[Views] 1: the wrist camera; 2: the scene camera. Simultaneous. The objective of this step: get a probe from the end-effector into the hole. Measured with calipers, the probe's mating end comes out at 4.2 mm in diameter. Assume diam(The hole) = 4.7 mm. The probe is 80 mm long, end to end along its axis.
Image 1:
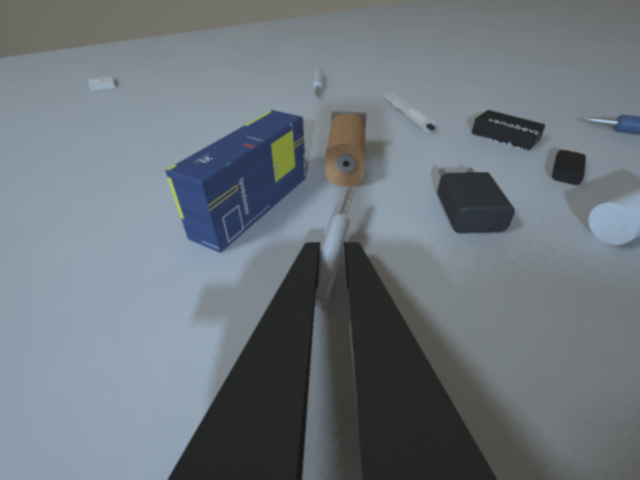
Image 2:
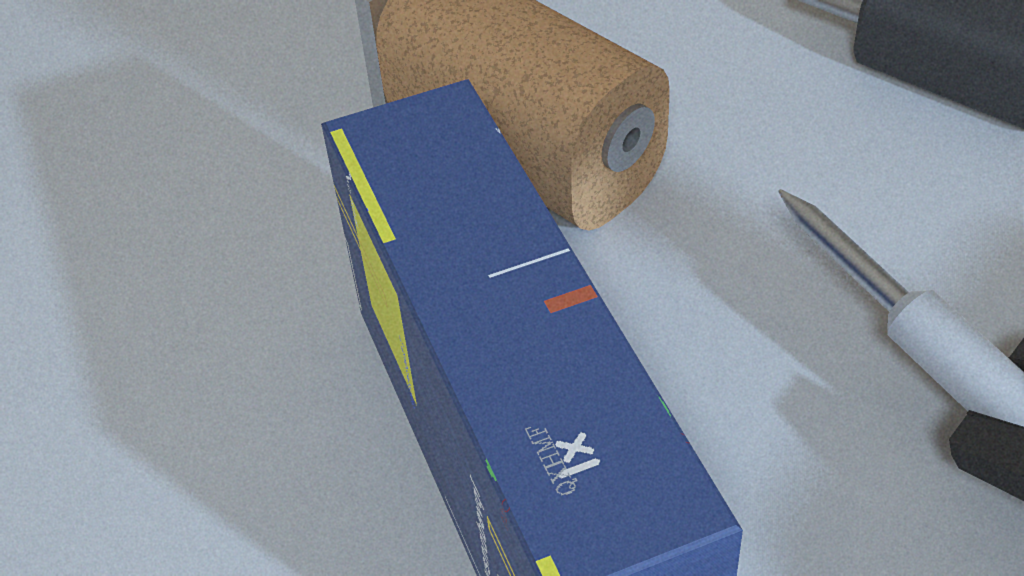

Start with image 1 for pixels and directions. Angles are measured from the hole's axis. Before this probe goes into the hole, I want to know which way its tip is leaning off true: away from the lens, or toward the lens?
Toward the lens
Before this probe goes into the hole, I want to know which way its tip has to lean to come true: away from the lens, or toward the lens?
Away from the lens
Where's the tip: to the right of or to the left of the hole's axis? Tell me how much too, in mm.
Right, 5 mm
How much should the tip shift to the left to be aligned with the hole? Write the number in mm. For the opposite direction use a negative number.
5
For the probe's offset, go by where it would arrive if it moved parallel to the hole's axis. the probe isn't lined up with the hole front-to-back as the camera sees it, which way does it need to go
back, away from the camera
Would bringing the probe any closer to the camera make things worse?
Yes
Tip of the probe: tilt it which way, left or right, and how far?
9° to the left
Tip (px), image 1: (352, 184)
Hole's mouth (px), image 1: (346, 163)
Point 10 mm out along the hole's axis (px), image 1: (345, 171)
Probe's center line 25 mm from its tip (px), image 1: (343, 215)
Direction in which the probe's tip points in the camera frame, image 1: [0.24, -0.72, 0.65]
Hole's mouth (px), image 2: (631, 139)
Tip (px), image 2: (779, 190)
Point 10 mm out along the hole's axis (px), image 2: (676, 166)
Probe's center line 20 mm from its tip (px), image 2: (867, 272)
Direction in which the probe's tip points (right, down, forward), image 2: [-0.60, -0.67, 0.44]
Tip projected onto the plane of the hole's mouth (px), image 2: (651, 117)
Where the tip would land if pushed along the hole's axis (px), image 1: (354, 161)
